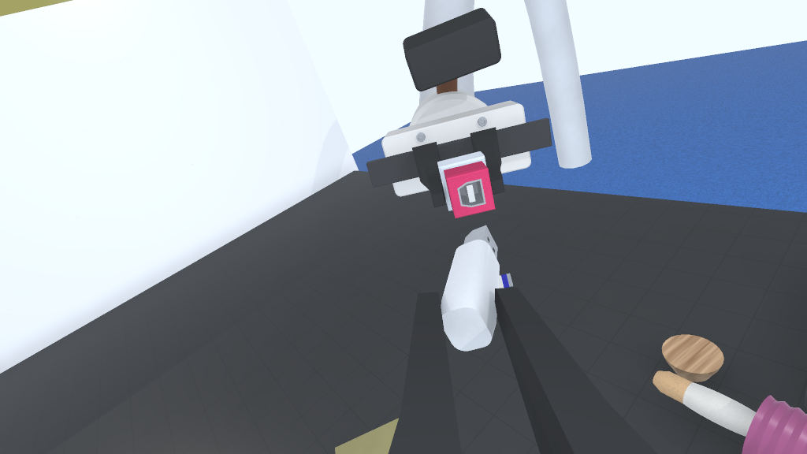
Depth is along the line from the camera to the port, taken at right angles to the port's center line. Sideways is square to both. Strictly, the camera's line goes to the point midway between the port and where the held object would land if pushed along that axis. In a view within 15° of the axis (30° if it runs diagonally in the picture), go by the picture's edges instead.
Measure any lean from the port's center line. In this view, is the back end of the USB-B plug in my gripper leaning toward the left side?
Yes
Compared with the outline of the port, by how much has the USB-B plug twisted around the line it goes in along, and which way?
Anticlockwise, 15°.
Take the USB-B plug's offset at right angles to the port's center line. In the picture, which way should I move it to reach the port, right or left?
right
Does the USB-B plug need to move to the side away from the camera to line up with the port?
No
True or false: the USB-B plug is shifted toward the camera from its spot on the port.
False
